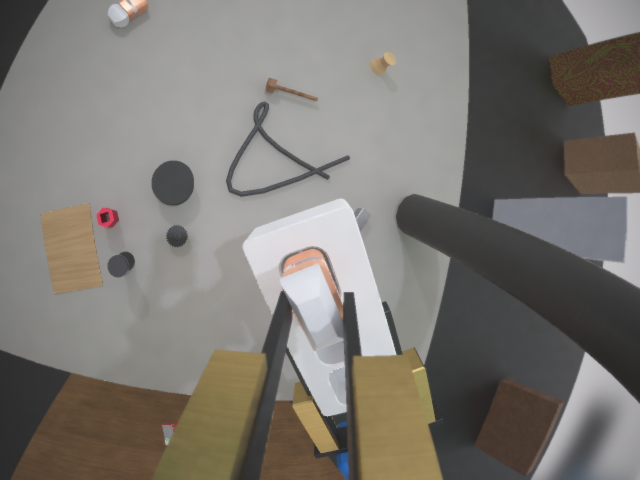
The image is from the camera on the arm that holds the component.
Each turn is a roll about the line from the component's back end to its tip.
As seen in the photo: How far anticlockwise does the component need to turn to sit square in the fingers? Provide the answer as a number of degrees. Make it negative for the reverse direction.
-22

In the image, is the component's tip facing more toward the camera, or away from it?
Away

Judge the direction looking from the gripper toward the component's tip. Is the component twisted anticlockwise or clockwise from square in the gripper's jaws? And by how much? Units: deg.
22° anticlockwise

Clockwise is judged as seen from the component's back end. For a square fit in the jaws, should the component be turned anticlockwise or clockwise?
Clockwise
